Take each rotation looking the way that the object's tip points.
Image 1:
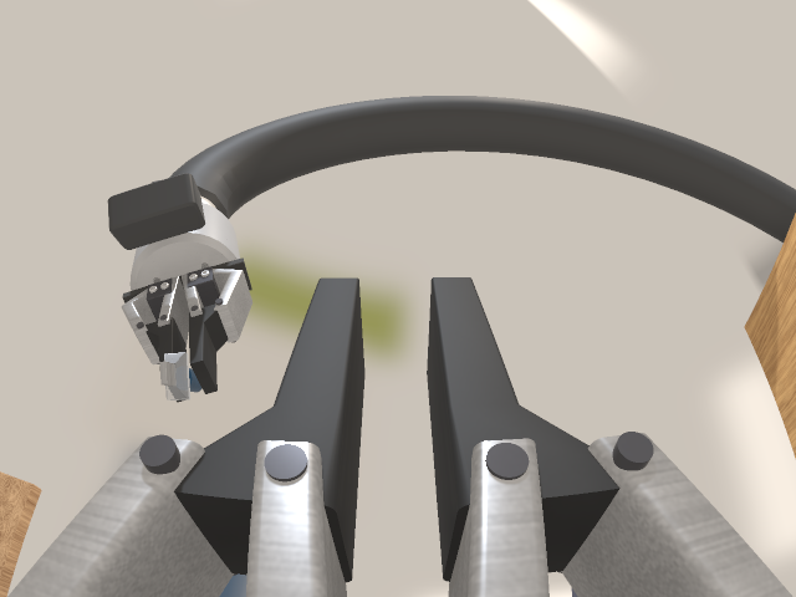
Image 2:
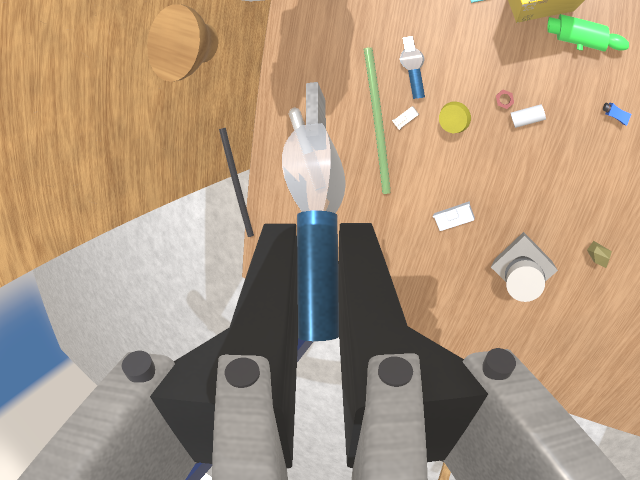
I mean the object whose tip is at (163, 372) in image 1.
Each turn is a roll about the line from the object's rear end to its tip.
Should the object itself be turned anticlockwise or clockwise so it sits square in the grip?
clockwise
